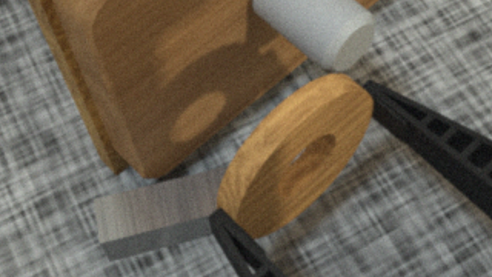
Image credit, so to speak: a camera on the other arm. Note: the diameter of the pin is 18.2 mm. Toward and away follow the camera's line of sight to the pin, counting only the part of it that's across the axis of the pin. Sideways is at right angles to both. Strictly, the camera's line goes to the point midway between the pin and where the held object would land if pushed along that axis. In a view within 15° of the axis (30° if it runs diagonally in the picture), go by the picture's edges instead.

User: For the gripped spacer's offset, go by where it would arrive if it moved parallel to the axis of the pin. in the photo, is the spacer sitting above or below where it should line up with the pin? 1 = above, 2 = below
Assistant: 2
